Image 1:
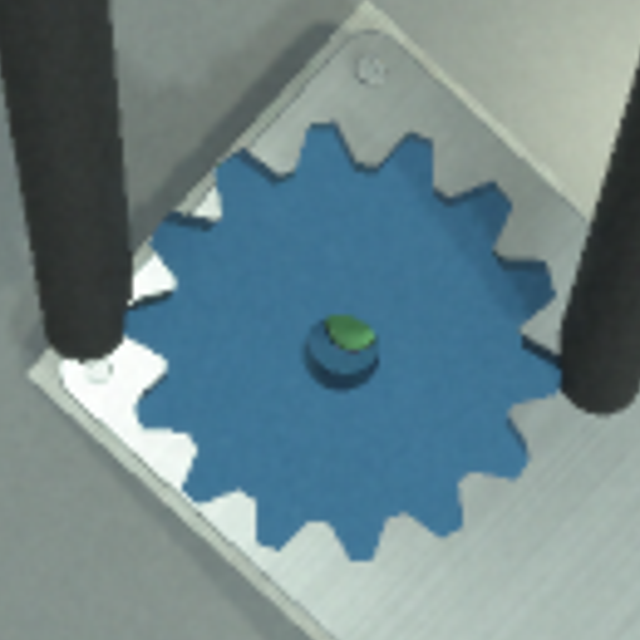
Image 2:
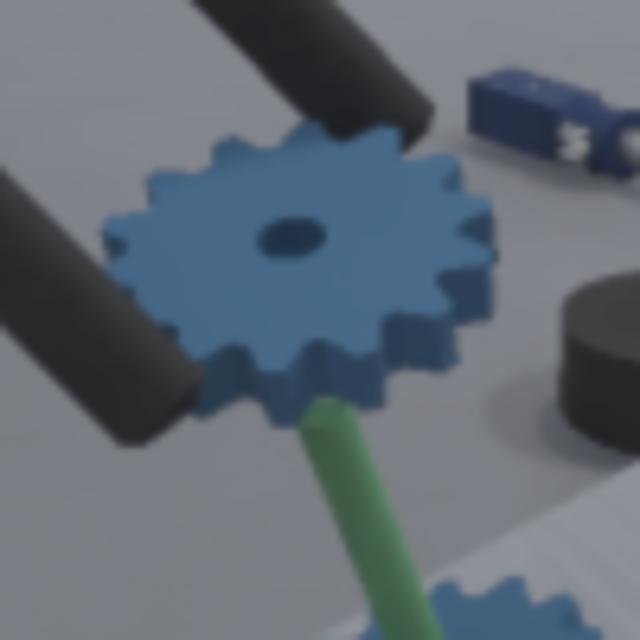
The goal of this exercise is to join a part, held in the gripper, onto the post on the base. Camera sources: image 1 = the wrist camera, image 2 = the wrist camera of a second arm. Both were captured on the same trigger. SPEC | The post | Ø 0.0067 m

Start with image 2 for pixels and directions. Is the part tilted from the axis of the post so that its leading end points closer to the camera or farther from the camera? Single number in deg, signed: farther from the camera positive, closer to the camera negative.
+10

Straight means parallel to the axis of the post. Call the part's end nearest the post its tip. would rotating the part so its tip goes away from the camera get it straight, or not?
no

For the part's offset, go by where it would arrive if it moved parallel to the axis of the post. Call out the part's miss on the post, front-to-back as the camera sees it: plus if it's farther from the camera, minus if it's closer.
-2.9 mm

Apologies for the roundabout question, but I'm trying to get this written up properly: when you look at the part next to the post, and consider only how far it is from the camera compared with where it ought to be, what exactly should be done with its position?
Move it farther from the camera

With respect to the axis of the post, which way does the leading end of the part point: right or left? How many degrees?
left, 10°

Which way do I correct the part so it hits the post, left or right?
left

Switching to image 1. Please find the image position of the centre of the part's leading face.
(345,337)

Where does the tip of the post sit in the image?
(352,306)

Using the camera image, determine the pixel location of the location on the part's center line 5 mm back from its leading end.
(342,347)

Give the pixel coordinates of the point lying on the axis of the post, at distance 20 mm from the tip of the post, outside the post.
(352,296)

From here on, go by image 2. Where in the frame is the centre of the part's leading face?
(300,295)

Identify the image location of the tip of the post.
(322,414)

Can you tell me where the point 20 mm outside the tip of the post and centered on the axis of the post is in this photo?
(261,266)

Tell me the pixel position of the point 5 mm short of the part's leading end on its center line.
(294,258)

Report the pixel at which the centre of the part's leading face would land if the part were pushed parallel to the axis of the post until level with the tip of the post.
(350,417)

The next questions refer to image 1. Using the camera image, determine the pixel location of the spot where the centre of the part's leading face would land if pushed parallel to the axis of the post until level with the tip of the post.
(345,342)

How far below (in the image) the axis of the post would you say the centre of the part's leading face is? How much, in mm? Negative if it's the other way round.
+3.9

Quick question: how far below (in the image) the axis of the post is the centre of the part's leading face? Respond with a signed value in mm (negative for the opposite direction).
+3.9
